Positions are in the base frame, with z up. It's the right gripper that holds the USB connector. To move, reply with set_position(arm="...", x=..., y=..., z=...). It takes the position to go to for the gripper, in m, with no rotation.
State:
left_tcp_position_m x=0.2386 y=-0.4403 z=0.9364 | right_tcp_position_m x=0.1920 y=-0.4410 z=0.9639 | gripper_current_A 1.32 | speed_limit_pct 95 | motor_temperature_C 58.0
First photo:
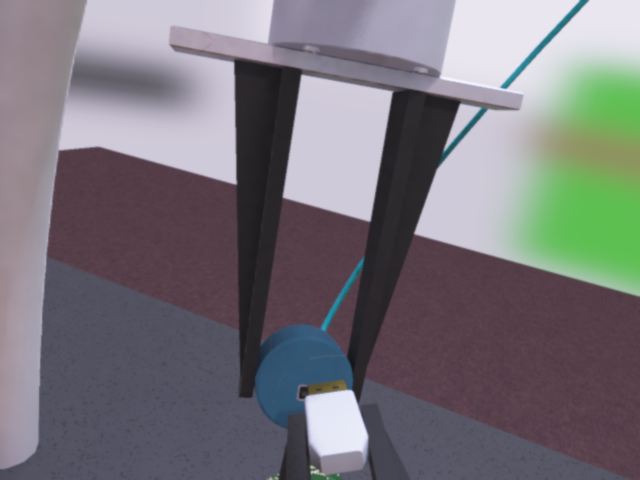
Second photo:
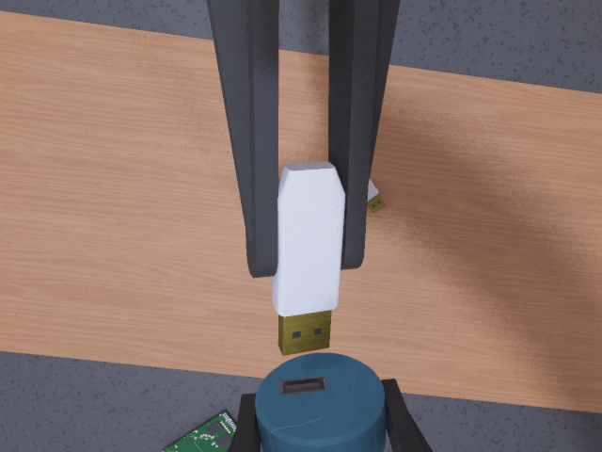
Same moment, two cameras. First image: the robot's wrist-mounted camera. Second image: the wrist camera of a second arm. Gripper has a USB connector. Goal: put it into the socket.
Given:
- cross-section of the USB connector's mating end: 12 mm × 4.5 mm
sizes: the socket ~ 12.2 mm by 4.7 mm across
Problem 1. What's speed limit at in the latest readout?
95%
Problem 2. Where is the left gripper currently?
x=0.2386 y=-0.4403 z=0.9364
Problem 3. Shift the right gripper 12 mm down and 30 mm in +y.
set_position(arm="right", x=0.1920, y=-0.4110, z=0.9519)
